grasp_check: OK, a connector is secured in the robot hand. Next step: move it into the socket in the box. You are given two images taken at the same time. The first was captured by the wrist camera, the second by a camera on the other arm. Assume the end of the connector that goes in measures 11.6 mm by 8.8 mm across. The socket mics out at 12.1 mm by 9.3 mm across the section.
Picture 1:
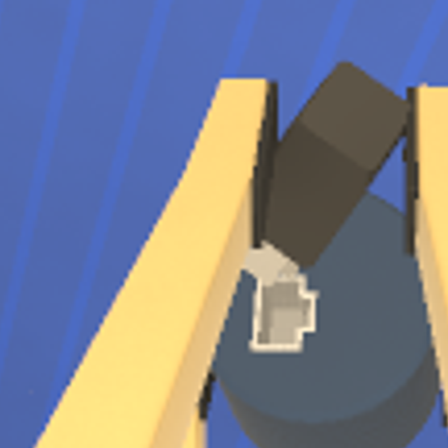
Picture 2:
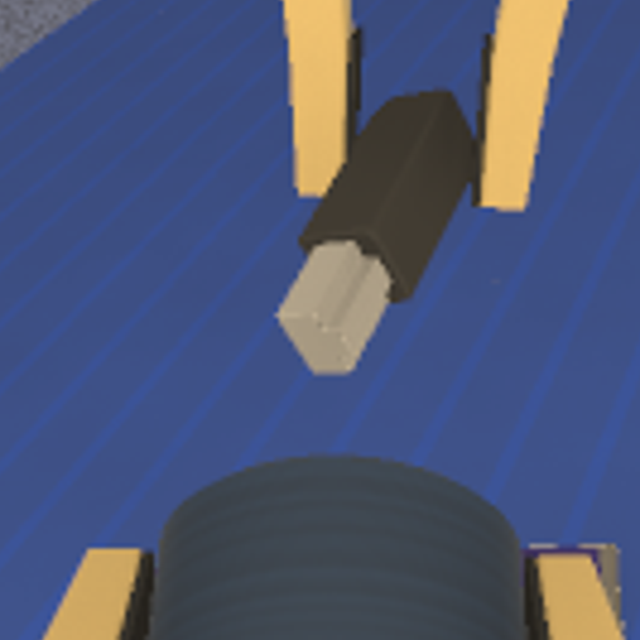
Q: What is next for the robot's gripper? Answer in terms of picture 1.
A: Swing the connector's back end 20° to the left and 7° further from the camera, pivoting on its tip. Twist it 28° anticlockwise, as seen from its back end. Move the connector 2.0 mm to the left and 1.4 mm further from the camera. Then push it straight in.

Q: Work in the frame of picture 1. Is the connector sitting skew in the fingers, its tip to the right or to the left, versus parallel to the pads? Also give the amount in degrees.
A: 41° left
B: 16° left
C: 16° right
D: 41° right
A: B
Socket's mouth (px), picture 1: [279, 311]
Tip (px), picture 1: [271, 249]
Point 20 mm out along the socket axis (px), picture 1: [265, 270]
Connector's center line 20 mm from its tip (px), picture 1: [302, 200]
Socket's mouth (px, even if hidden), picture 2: [286, 535]
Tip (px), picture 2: [313, 345]
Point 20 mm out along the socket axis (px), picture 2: [293, 409]
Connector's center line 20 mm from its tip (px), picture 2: [366, 248]
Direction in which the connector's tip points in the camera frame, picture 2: [-0.37, 0.71, -0.59]
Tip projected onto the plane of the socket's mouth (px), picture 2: [304, 533]
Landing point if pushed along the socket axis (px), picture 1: [291, 315]
